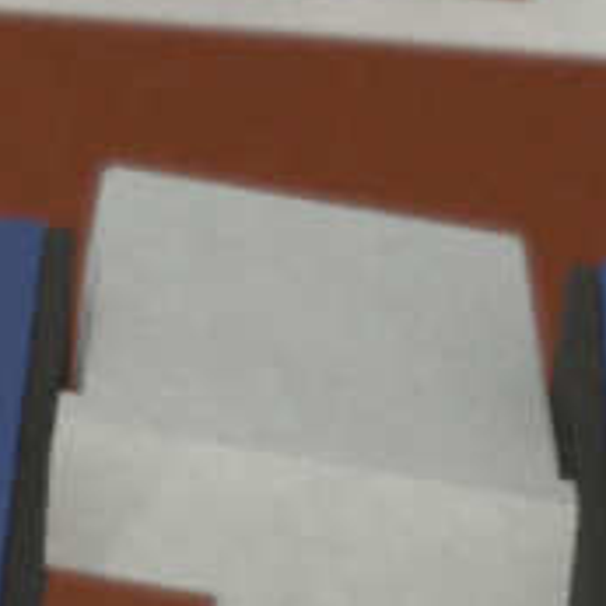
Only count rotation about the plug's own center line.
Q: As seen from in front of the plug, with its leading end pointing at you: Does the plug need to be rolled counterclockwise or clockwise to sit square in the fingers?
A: clockwise
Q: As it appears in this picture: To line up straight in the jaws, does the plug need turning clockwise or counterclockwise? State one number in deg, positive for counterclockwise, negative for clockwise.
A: 7
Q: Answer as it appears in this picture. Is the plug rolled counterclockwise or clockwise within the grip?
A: clockwise
